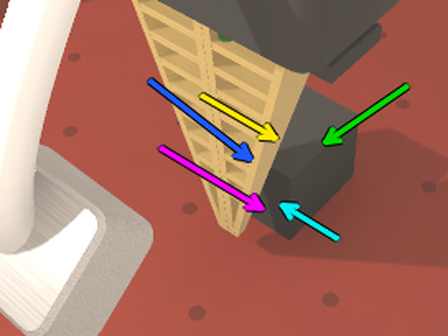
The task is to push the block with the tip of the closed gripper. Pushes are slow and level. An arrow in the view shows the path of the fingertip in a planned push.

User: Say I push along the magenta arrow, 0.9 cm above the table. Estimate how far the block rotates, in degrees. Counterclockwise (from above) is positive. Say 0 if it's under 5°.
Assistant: 45
